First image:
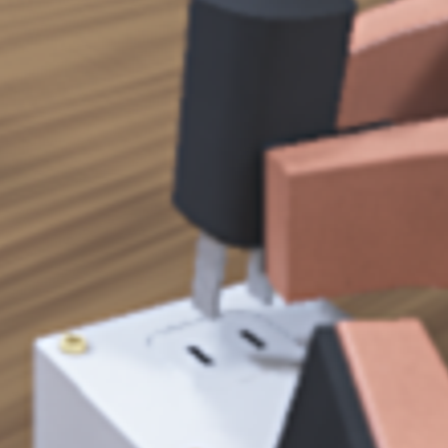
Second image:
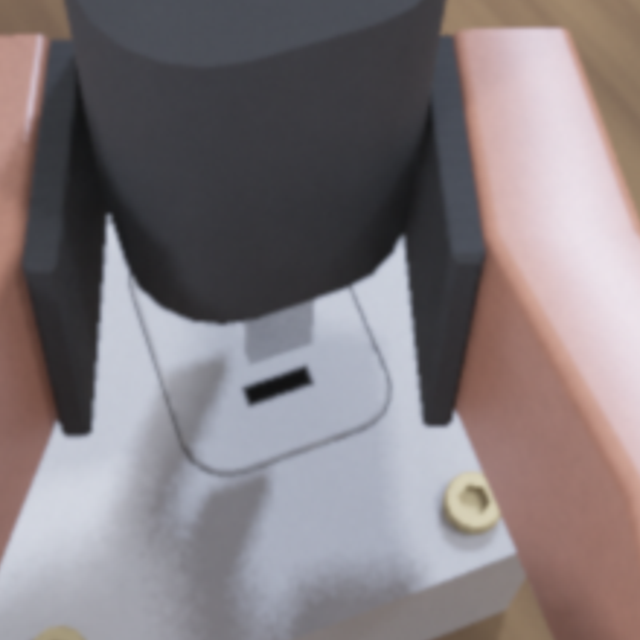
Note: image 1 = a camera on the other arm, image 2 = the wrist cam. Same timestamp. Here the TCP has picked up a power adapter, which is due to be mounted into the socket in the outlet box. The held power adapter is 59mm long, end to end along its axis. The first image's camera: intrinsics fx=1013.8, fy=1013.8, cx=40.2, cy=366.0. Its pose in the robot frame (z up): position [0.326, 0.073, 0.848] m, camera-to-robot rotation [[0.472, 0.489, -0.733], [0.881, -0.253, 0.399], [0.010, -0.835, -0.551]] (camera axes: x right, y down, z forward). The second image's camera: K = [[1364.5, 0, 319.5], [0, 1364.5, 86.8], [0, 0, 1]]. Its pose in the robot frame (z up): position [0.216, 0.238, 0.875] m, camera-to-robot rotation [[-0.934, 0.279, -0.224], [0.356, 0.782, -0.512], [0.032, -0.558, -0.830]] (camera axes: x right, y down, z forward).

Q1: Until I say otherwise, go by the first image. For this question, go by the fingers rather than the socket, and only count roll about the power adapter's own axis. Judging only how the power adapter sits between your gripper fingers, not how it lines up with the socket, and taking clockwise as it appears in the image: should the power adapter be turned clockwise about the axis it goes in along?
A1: Yes
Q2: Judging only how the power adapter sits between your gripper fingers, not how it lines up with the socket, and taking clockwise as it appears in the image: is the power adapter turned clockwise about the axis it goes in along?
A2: No
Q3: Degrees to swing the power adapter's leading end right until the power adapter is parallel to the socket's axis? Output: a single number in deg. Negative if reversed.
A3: 0
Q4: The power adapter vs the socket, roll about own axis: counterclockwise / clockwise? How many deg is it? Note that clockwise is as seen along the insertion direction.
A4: 0 degrees
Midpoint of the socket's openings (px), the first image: [226, 347]
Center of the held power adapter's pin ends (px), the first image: [231, 307]
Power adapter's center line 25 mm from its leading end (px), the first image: [248, 183]
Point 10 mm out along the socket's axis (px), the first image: [232, 302]
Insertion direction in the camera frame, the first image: [-0.01, 0.83, 0.55]
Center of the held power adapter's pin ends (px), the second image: [256, 292]
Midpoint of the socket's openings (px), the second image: [257, 330]
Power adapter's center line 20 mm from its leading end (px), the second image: [254, 190]
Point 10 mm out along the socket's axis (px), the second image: [256, 288]
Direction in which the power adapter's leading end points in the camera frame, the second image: [-0.03, 0.56, 0.83]
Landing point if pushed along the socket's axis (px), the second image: [256, 330]
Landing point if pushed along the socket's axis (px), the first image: [226, 347]
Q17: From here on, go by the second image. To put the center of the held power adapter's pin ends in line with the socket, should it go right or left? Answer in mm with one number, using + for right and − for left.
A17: 0.0
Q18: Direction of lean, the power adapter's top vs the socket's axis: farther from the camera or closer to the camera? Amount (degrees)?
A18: 0 degrees
